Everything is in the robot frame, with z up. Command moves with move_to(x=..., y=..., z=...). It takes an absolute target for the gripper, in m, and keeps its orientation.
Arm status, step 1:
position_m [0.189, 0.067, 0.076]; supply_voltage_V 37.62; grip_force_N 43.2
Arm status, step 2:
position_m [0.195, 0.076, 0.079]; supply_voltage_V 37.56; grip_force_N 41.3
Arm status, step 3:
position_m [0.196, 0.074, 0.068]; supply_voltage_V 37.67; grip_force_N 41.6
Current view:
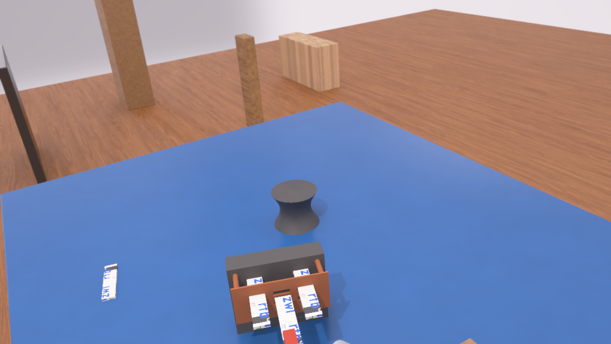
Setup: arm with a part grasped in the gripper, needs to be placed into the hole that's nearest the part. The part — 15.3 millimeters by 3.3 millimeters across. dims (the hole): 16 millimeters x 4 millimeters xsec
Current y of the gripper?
0.074
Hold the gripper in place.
move_to(x=0.196, y=0.074, z=0.068)
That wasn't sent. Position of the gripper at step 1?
[0.189, 0.067, 0.076]
